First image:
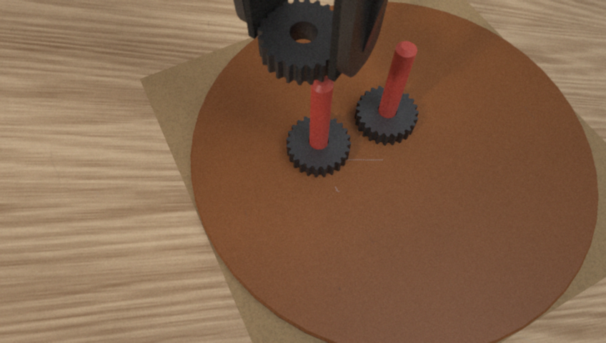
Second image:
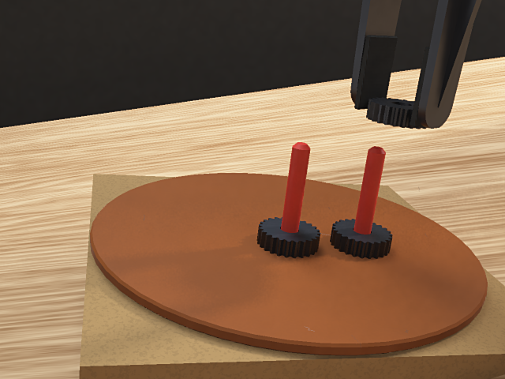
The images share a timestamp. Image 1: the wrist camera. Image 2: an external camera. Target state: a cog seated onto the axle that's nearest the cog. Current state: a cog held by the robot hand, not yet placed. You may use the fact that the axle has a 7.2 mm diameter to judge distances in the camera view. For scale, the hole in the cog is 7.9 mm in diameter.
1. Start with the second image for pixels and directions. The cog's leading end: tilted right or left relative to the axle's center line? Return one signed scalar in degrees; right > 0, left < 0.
1
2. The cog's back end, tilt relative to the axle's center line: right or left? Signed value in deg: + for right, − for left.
-1
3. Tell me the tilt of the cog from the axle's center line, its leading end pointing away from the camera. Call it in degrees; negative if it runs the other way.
-2
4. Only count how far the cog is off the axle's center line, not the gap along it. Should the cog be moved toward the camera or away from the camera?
away from the camera
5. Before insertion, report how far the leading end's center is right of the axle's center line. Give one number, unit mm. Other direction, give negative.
6.1
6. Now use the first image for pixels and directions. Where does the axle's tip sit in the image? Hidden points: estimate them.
(322, 80)
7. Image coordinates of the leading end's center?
(303, 49)
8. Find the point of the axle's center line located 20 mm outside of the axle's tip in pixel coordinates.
(325, 33)
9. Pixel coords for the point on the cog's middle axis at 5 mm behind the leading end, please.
(303, 37)
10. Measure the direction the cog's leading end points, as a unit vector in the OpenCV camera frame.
[-0.02, 0.43, 0.90]
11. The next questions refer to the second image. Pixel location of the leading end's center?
(398, 121)
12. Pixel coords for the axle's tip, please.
(377, 147)
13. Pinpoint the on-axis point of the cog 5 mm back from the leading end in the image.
(400, 108)
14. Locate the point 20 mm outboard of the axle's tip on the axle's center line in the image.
(386, 98)
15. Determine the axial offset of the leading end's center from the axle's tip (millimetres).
12.2 mm
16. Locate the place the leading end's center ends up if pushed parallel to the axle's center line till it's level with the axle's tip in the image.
(392, 151)
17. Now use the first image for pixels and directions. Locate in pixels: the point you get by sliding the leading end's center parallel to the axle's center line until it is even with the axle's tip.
(303, 77)
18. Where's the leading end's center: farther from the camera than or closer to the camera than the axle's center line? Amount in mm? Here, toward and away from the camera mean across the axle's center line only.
Farther, 1.2 mm
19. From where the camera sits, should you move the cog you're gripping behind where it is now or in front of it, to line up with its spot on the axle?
In front
